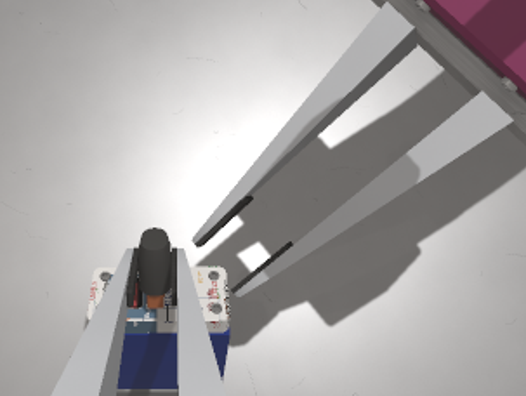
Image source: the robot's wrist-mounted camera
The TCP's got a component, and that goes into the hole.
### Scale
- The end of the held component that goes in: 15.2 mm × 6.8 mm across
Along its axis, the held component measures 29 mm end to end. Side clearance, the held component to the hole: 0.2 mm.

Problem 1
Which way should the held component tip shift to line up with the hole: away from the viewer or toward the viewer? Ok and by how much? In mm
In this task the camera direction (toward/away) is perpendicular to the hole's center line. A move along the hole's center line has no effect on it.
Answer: Away, 4.8 mm

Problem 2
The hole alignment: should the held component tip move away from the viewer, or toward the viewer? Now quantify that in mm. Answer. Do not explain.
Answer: Away, 4.8 mm

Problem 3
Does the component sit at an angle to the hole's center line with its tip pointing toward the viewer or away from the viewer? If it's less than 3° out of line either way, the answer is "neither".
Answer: Toward

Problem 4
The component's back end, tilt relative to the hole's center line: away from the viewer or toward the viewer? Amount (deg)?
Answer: Away, 9°

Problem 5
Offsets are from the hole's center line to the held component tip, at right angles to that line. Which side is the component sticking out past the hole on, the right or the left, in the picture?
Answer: right

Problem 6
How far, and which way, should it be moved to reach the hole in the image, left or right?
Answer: 9.0 mm left
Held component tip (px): (156, 294)
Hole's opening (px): (134, 292)
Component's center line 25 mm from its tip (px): (154, 247)
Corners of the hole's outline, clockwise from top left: (127, 277), (143, 277), (141, 307), (124, 308)
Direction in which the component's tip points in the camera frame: [0.00, 0.80, 0.60]
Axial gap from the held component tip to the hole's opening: 3.6 mm
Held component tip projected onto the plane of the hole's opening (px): (156, 299)
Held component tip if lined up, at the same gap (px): (133, 287)
